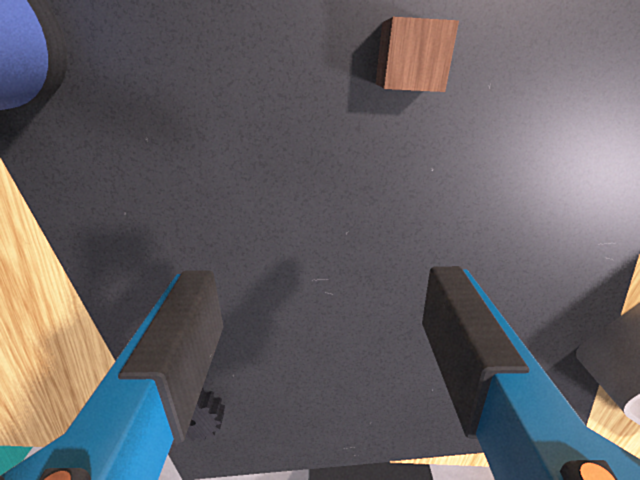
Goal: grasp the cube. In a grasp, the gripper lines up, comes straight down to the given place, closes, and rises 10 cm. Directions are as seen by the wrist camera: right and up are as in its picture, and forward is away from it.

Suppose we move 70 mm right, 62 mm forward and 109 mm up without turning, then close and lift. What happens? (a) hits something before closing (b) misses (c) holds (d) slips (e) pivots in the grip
a

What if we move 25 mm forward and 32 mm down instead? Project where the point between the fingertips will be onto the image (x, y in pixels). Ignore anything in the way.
(321, 370)

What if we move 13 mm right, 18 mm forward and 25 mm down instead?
(356, 357)

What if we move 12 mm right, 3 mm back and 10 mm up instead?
(361, 267)

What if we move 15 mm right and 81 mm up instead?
(368, 49)

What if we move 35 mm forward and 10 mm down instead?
(321, 309)

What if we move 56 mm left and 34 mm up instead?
(148, 194)

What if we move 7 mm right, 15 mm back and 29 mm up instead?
(346, 206)

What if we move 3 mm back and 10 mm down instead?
(322, 331)
